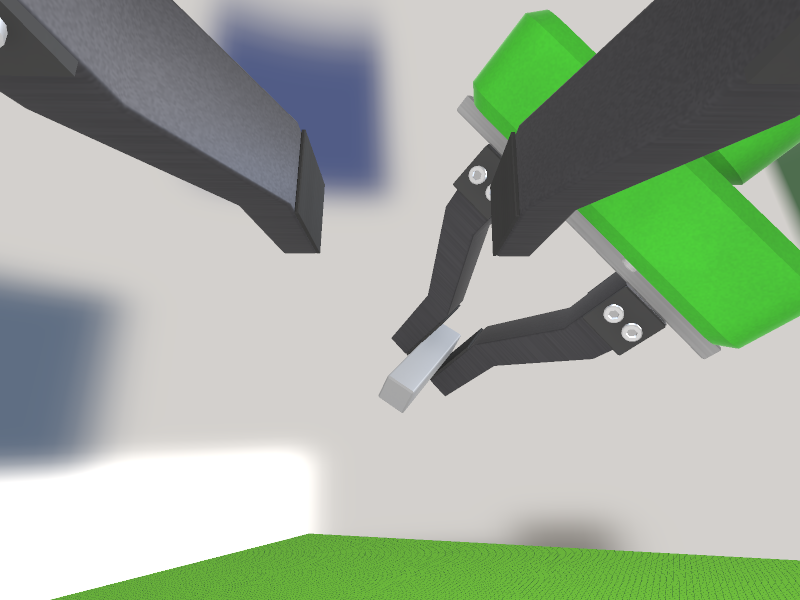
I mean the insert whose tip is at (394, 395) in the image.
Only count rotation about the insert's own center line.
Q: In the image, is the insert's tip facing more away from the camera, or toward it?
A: toward
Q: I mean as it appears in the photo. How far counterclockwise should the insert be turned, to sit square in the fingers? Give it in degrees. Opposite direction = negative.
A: -17.5
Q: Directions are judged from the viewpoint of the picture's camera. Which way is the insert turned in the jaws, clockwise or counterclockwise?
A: counterclockwise
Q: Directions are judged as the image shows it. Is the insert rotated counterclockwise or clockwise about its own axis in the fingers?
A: counterclockwise
